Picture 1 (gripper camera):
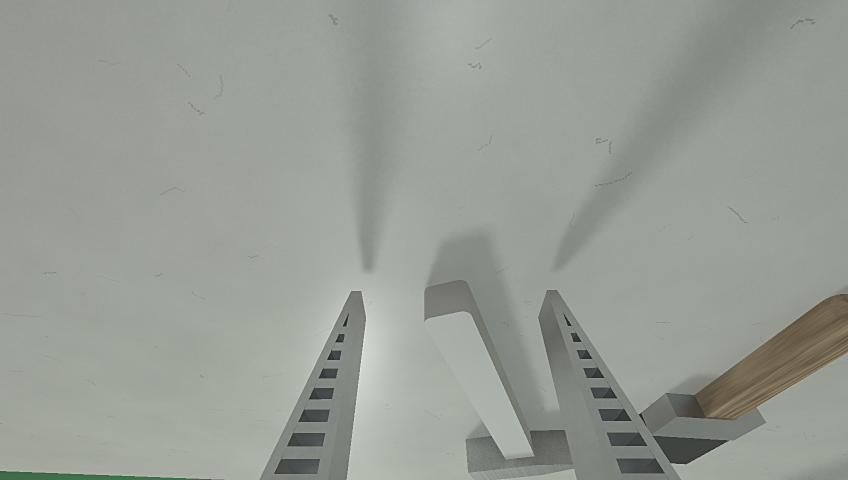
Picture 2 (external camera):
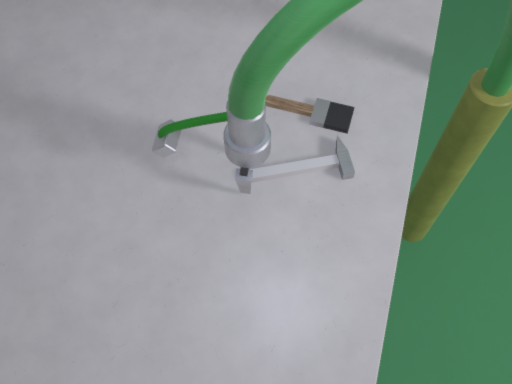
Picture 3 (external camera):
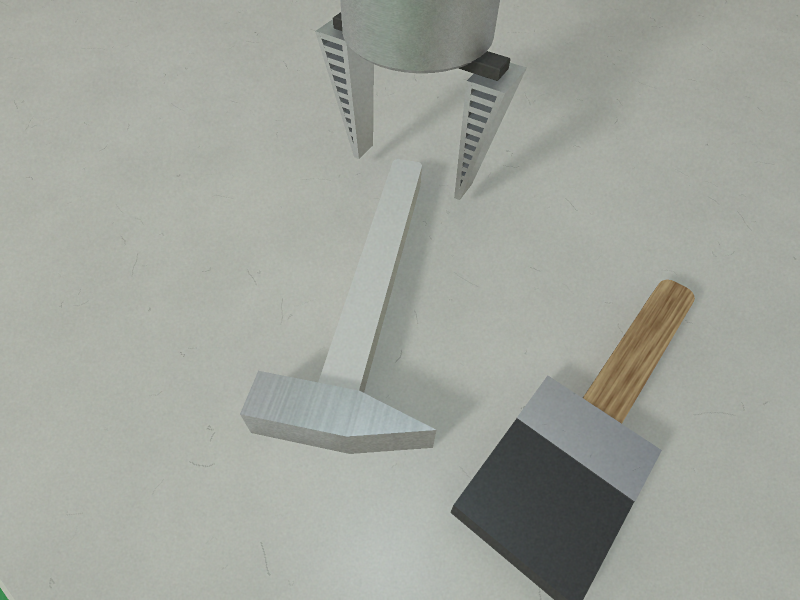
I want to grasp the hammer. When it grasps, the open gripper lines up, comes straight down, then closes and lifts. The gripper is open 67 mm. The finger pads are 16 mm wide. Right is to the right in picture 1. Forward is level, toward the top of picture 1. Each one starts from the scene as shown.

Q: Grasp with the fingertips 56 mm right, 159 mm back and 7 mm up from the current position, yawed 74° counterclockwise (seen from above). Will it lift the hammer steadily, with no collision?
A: Yes.

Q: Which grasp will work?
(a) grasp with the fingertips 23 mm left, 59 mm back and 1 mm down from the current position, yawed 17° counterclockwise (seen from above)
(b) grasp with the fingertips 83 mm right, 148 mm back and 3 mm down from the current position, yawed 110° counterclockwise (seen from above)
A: (b)

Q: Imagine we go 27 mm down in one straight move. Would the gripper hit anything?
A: Yes

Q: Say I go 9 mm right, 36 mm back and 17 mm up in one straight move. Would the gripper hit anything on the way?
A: No.

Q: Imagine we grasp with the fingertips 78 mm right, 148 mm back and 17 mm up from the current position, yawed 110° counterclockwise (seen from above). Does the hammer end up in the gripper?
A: No.

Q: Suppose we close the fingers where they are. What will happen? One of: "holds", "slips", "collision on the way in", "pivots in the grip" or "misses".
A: pivots in the grip

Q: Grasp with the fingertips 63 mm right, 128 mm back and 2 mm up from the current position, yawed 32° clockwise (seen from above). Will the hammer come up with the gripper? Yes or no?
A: No
